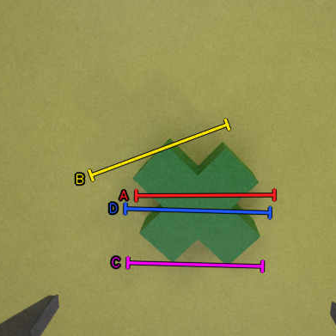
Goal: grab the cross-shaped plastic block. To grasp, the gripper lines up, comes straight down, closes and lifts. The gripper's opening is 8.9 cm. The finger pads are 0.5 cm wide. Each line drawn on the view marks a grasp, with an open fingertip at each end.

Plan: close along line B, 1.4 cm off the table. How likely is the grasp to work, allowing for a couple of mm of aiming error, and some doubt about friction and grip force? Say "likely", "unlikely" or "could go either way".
unlikely
